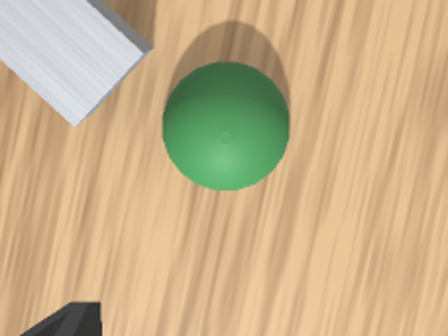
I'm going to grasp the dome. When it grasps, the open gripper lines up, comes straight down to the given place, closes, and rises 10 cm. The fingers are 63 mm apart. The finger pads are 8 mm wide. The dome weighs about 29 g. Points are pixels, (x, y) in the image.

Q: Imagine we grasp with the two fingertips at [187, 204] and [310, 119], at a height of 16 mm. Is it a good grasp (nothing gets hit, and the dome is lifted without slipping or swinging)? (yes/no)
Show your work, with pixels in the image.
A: Way in: clear.
The fingers overlap it by 9 mm from their tips.
They meet a corner or a slope.
That's too steep for friction to hold.
Answer: no
